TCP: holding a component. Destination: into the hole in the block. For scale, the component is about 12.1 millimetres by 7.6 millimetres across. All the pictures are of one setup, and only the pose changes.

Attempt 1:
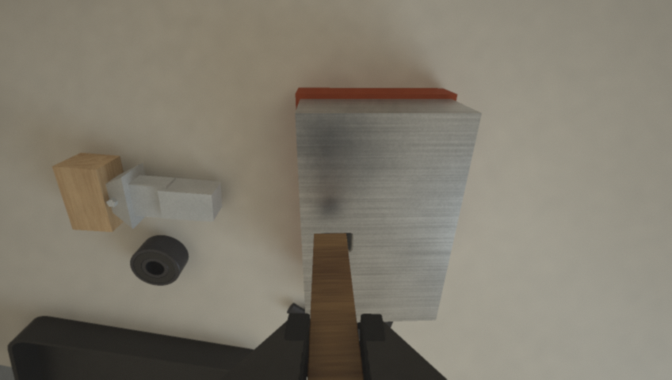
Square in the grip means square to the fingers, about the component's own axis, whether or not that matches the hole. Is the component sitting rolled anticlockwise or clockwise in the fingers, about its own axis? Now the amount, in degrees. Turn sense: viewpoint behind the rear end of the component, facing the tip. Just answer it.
0°
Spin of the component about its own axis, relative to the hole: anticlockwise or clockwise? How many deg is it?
0°
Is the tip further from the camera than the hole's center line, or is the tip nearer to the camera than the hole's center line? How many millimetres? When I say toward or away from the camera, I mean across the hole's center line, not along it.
Nearer, 9.6 mm
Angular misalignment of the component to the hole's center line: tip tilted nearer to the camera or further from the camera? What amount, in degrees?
0°
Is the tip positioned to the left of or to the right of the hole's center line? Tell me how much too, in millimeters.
Left, 2.3 mm
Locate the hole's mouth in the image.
[335, 242]
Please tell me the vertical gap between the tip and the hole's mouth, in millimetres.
12.2 mm

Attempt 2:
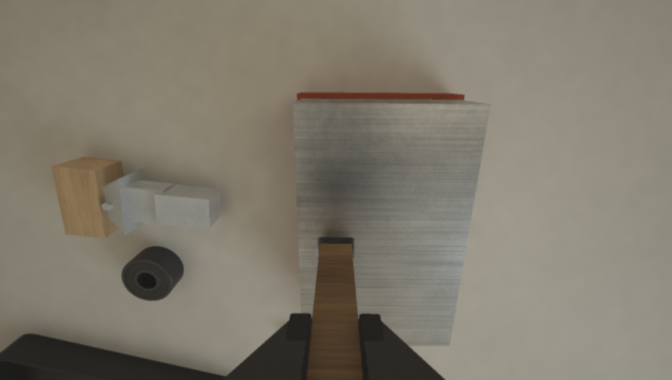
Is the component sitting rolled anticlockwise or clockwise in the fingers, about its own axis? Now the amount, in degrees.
0°
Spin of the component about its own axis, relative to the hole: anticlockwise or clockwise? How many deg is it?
0°
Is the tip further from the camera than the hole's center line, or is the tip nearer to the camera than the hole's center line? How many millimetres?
0.0 mm
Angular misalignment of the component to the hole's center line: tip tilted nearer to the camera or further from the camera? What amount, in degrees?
0°
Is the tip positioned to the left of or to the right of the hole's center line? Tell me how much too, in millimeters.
0.0 mm
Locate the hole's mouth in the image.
[335, 248]
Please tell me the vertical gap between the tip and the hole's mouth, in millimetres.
2.9 mm
